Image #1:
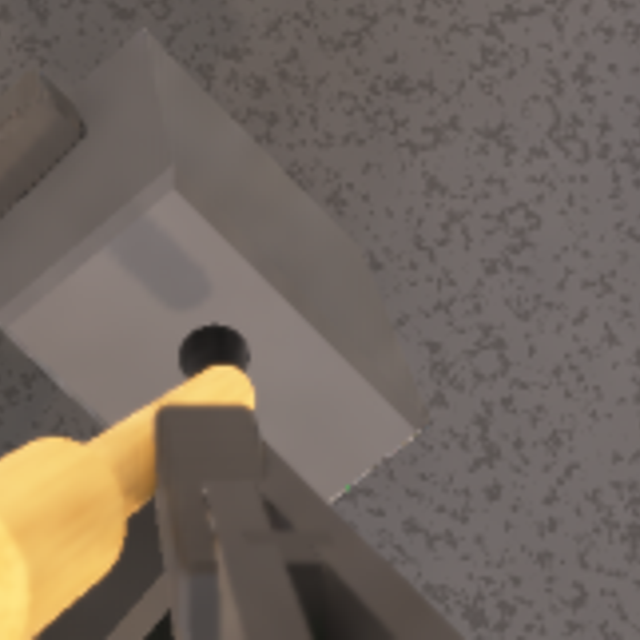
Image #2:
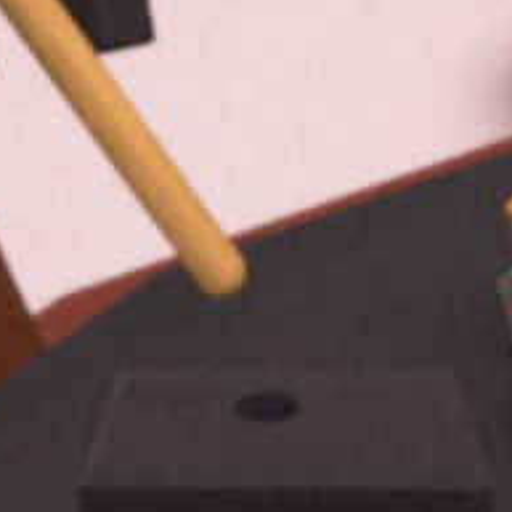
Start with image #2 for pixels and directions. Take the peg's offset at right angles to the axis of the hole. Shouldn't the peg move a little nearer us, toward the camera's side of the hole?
Yes
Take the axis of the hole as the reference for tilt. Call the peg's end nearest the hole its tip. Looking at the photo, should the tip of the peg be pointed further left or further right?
It should be pointed further left.
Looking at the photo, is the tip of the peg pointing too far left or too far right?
It's pointing too far right.
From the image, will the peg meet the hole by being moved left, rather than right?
No
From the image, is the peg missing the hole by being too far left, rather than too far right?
Yes
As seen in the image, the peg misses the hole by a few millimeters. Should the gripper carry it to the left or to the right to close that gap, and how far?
To the right, 3 mm
